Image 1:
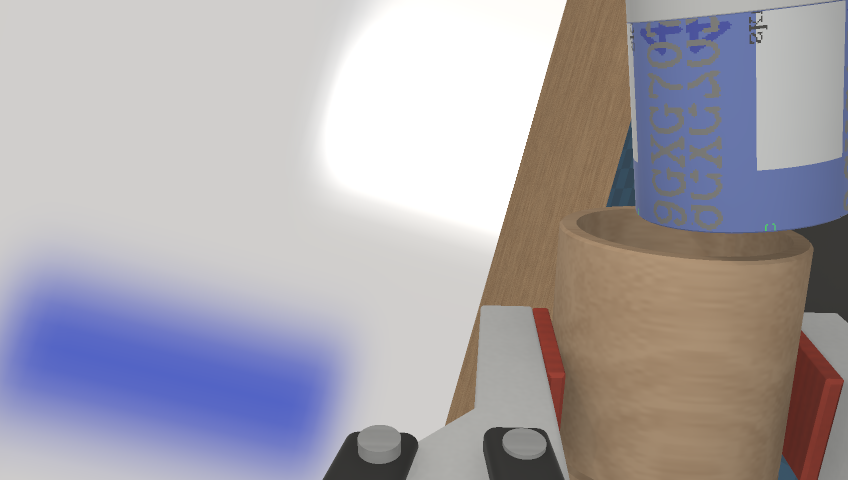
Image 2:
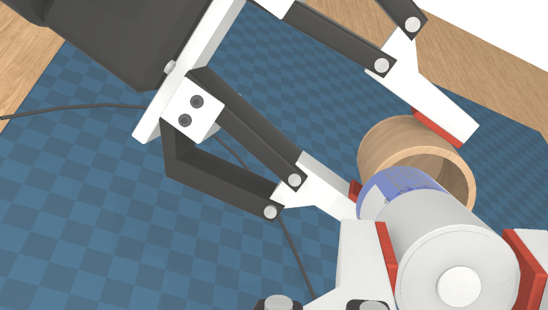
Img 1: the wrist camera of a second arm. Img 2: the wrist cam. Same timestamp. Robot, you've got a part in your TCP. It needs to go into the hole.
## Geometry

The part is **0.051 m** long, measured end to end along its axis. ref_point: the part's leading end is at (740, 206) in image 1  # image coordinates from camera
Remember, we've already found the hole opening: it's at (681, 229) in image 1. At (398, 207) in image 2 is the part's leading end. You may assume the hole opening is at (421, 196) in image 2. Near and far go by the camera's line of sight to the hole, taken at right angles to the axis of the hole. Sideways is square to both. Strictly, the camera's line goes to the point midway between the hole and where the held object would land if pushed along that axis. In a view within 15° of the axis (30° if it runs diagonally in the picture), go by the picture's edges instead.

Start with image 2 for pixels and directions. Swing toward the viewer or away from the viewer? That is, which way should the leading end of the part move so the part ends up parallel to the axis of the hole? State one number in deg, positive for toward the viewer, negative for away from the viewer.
6
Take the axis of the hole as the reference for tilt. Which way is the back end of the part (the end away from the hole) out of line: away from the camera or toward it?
Toward it
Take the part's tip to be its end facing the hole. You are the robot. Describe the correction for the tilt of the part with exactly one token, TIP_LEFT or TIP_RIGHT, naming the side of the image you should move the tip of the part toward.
TIP_RIGHT
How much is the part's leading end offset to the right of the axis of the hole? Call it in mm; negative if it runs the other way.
-7.4
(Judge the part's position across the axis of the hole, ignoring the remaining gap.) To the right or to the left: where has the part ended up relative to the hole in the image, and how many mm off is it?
To the left, 7.4 mm
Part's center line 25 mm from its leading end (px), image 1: (737, 6)
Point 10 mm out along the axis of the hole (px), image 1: (689, 156)
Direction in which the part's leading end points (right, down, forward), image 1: [0.12, 0.96, 0.26]
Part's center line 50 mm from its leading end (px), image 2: (457, 285)
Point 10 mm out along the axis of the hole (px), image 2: (428, 211)
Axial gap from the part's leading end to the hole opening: 4.4 mm
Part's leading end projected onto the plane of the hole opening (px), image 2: (396, 201)
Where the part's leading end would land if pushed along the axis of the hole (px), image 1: (735, 240)
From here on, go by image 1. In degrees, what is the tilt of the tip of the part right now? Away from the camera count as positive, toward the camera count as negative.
+4°
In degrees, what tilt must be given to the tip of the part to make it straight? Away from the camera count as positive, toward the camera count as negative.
-4°
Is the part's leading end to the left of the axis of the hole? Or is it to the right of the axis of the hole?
Right
